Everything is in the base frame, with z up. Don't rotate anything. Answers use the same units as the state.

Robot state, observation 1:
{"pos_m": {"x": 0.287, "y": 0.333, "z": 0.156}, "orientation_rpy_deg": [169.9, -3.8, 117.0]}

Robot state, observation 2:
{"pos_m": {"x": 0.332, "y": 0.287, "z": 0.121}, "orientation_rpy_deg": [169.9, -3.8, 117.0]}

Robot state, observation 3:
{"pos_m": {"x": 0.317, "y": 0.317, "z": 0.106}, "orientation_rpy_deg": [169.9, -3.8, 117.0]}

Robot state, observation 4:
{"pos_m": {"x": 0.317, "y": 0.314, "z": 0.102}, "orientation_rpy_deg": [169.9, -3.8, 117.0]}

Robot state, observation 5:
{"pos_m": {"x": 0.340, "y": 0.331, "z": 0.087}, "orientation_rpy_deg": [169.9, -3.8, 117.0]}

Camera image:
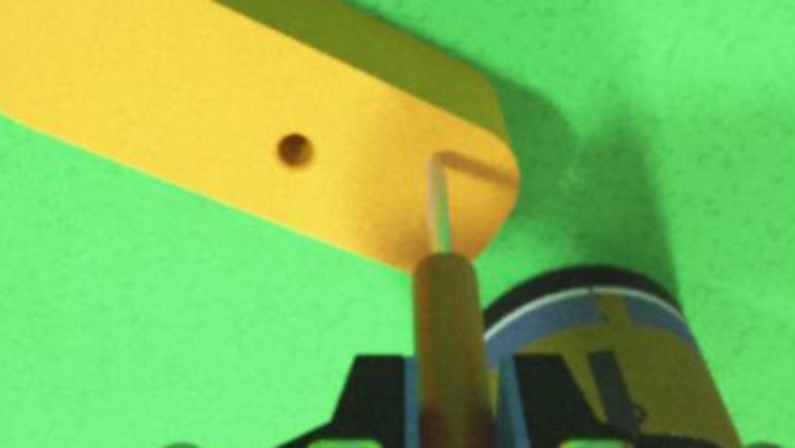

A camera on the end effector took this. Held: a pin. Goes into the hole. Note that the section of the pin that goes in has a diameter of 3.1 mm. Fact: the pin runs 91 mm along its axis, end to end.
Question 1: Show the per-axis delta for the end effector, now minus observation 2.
{"x": 0.008, "y": 0.044, "z": -0.034}
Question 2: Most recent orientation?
[169.9, -3.8, 117.0]
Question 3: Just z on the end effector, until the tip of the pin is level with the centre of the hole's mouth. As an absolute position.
{"x": 0.340, "y": 0.331, "z": 0.087}
